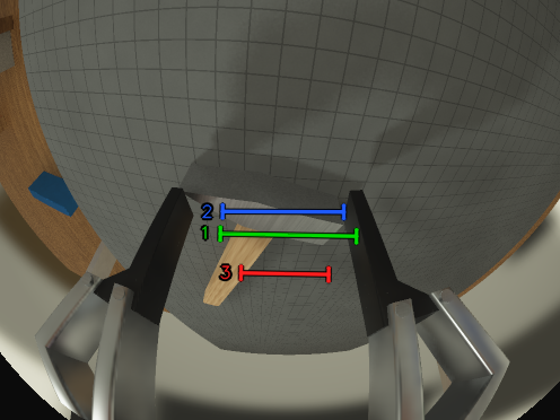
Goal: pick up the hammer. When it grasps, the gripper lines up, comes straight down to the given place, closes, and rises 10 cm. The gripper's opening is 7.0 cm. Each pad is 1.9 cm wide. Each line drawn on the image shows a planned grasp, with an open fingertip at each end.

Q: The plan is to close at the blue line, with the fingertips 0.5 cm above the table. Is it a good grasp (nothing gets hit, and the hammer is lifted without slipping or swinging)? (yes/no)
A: yes
